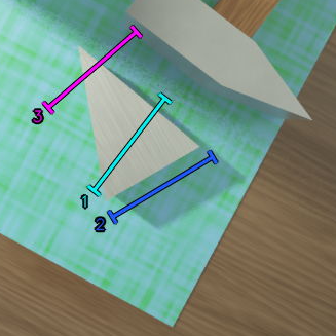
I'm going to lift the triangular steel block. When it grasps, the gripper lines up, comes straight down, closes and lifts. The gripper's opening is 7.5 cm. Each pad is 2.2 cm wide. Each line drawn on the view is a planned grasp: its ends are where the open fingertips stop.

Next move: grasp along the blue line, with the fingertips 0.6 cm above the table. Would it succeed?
No.
